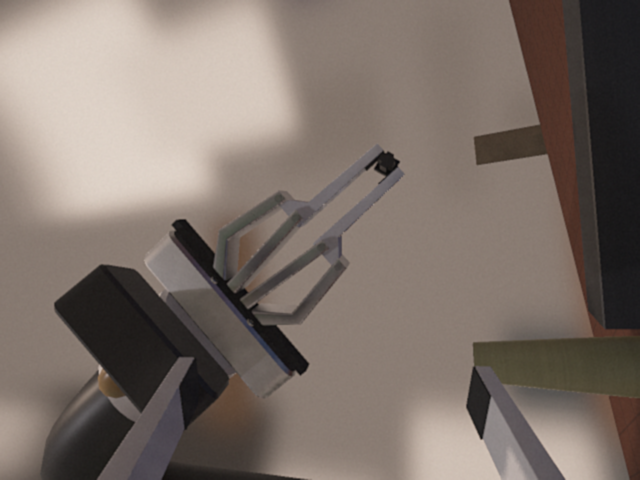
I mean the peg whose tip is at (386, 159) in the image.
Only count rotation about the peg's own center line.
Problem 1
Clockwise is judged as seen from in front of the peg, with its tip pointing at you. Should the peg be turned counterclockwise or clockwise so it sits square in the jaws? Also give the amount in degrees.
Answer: 19° clockwise
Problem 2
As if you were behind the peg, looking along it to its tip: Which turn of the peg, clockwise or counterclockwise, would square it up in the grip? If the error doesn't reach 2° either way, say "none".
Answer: counterclockwise
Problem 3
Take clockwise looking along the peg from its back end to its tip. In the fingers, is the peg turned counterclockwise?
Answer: no
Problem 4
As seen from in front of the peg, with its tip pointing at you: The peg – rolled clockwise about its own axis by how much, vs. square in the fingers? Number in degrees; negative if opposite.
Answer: -19
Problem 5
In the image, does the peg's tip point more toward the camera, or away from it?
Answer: toward
